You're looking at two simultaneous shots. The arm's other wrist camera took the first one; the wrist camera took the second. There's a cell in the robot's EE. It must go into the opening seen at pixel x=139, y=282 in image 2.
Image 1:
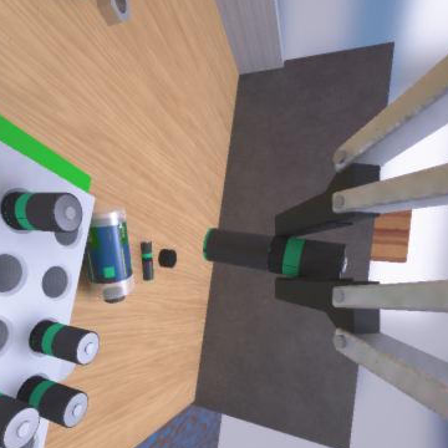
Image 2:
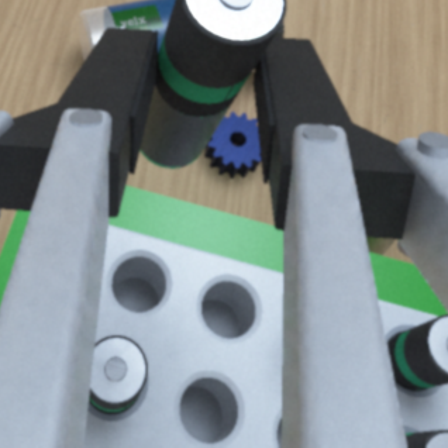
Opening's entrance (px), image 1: x=68, y=230
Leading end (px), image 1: x=209, y=244
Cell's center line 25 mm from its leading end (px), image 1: x=254, y=251
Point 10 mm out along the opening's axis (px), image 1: x=81, y=231
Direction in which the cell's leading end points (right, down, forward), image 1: [-0.87, -0.18, 0.45]
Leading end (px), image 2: x=170, y=134
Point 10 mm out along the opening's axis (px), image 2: x=141, y=275
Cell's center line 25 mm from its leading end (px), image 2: x=188, y=93
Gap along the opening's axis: 84 mm
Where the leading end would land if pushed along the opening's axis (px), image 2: x=147, y=232
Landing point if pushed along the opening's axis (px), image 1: x=89, y=235
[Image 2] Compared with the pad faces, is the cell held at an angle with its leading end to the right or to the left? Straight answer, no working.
Left
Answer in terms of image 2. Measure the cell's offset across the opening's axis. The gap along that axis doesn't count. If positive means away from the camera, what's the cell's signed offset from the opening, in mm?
+18 mm
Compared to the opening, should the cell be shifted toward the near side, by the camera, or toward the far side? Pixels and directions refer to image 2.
Toward the near side, 18 mm.
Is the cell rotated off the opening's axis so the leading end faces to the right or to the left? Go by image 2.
Left
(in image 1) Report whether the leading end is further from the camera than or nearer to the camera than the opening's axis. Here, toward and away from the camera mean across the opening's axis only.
Further
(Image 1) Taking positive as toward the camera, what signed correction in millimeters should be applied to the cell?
+18 mm
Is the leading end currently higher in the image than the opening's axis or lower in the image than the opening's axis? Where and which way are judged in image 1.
Lower
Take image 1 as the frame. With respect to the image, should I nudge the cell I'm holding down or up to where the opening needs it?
up
